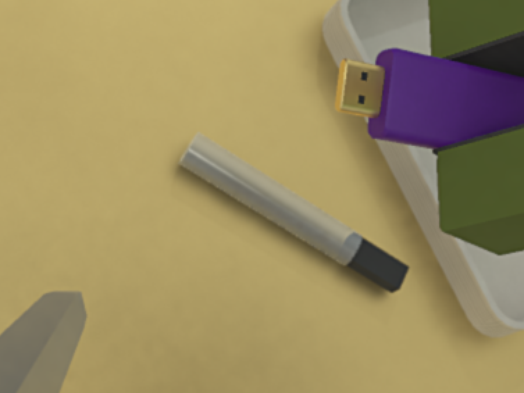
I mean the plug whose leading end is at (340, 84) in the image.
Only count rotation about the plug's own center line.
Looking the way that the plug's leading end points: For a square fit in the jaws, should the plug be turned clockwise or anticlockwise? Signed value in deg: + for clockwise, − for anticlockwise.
18.8
